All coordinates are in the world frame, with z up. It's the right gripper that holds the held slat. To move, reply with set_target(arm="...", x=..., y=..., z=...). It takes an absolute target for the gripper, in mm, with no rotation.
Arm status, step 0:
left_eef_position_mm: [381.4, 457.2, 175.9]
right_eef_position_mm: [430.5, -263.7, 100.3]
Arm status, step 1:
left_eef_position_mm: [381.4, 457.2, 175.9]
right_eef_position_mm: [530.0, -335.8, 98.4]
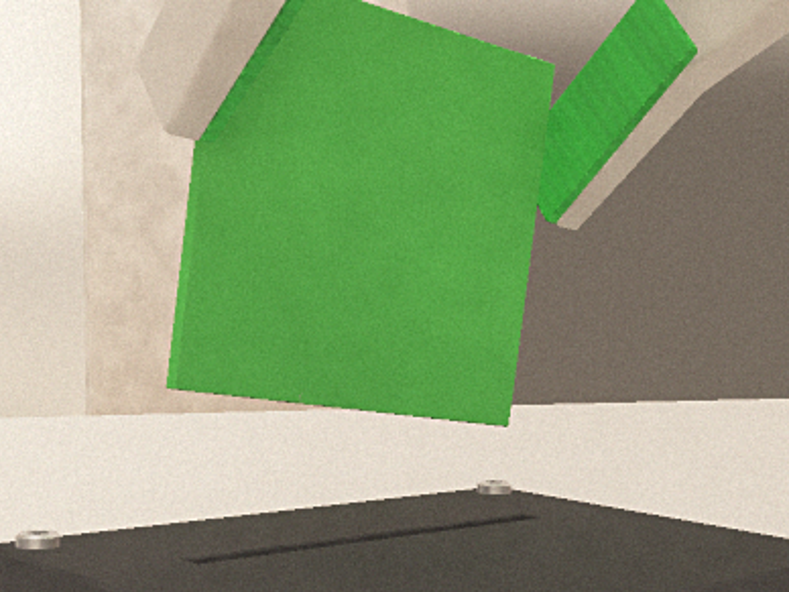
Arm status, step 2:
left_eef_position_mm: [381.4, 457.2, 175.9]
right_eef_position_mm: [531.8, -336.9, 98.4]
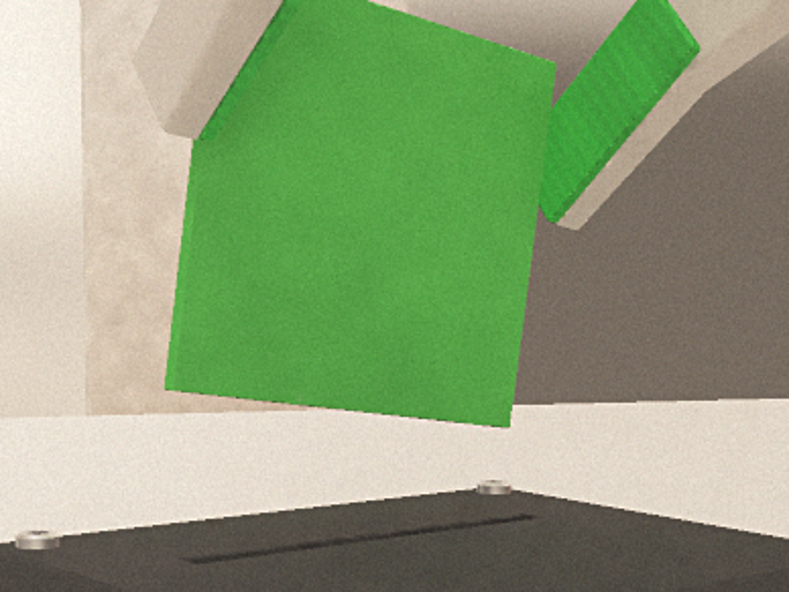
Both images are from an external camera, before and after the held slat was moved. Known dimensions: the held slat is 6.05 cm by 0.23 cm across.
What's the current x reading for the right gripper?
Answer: 531.8
